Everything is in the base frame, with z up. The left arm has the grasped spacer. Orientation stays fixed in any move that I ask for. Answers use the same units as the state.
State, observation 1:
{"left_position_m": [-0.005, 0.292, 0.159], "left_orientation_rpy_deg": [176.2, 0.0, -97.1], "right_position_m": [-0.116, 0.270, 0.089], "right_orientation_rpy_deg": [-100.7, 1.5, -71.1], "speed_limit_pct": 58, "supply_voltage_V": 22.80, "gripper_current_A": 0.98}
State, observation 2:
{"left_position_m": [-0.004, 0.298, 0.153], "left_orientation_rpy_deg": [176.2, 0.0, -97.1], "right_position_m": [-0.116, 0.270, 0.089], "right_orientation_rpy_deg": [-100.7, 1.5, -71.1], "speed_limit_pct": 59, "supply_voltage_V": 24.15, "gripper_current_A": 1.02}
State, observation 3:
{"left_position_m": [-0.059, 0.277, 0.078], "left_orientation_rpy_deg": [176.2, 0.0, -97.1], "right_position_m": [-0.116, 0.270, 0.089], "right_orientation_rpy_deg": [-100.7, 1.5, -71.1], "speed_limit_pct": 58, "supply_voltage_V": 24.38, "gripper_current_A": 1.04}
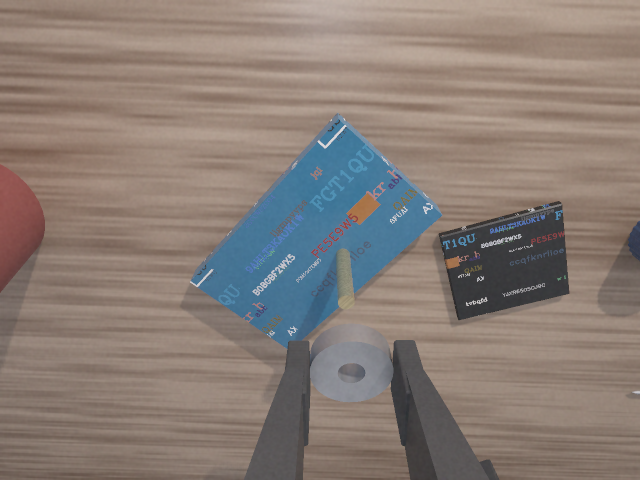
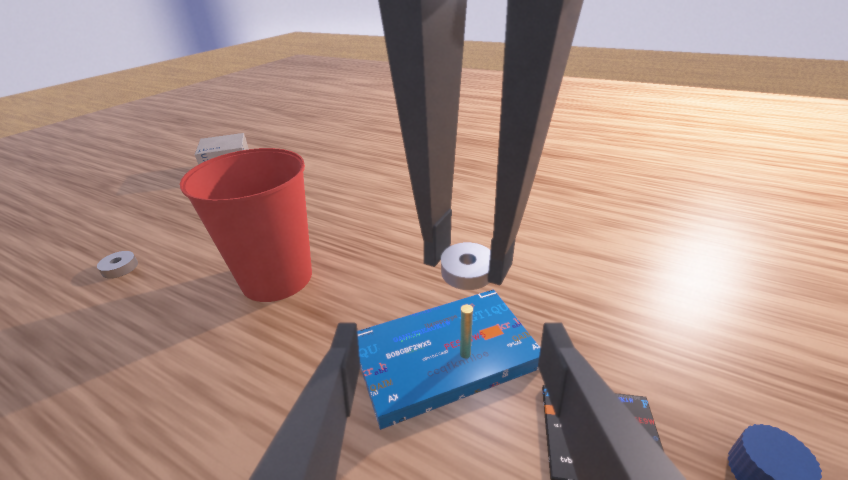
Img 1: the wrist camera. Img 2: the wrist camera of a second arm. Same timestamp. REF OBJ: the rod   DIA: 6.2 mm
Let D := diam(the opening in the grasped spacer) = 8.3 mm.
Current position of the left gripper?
[-0.059, 0.277, 0.078]

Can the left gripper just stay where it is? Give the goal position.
[-0.059, 0.277, 0.078]

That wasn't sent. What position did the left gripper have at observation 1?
[-0.005, 0.292, 0.159]

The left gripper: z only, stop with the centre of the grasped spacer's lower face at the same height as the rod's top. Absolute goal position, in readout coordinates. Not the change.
[-0.059, 0.277, 0.052]
